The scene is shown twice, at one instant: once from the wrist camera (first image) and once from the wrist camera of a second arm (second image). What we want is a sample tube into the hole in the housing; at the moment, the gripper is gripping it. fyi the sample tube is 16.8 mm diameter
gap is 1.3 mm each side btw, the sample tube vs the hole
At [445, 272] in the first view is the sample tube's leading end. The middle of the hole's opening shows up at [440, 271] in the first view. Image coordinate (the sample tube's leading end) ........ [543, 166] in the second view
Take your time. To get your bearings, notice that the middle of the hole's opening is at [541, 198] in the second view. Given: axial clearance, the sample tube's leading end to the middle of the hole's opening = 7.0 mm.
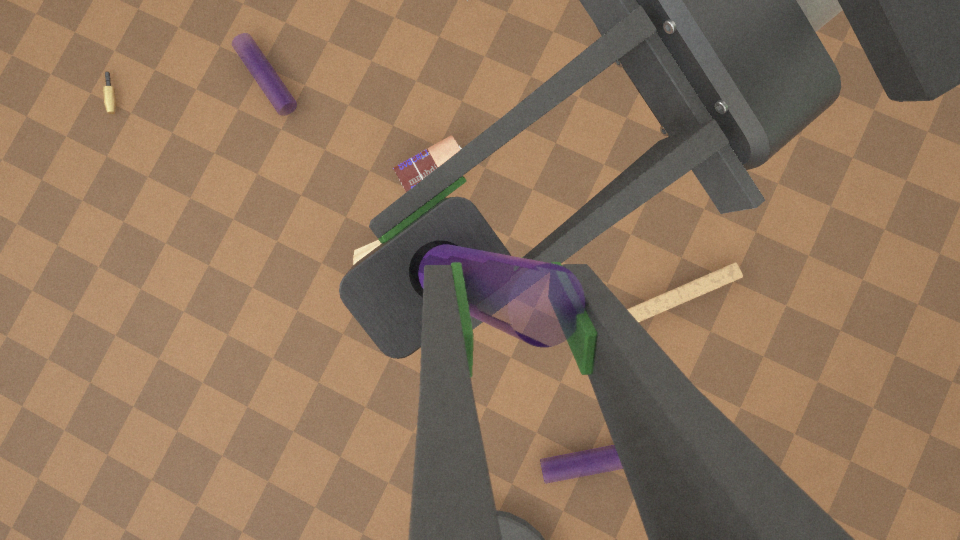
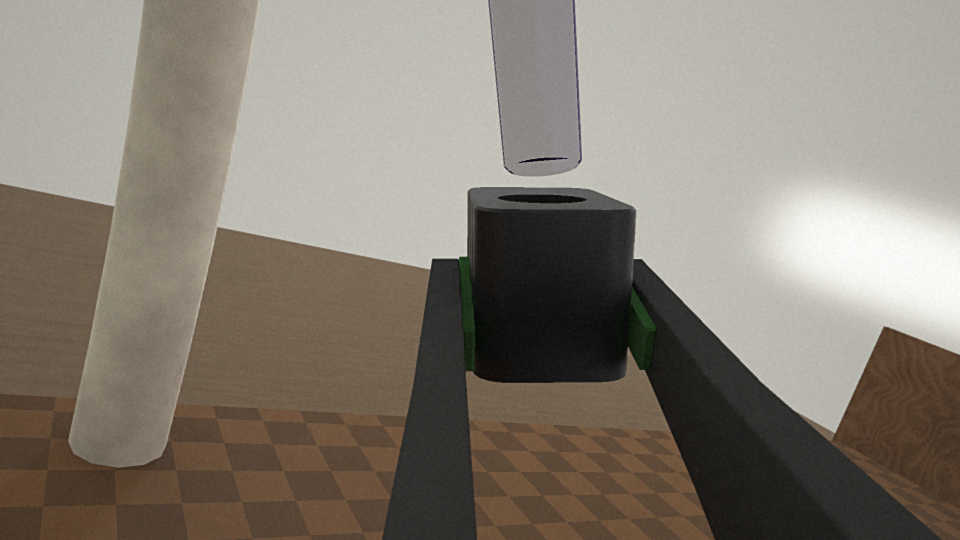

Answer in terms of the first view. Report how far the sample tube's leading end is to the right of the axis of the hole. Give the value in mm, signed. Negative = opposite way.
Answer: 1.1

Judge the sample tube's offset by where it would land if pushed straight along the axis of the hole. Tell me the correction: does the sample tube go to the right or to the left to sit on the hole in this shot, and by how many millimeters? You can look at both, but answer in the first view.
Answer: To the left, 1.1 millimeters

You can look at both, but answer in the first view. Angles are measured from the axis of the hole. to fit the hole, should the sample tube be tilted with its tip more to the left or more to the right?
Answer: right

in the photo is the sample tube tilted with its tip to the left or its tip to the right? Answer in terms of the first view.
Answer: left
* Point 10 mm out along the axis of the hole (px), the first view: [442, 275]
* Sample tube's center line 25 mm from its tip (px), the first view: [472, 281]
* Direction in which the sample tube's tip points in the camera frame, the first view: [-0.34, -0.09, 0.94]
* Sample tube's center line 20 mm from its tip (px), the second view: [536, 70]
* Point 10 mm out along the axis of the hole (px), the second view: [543, 152]
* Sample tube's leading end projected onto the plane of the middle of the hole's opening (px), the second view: [541, 199]
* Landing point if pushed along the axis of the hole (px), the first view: [443, 269]
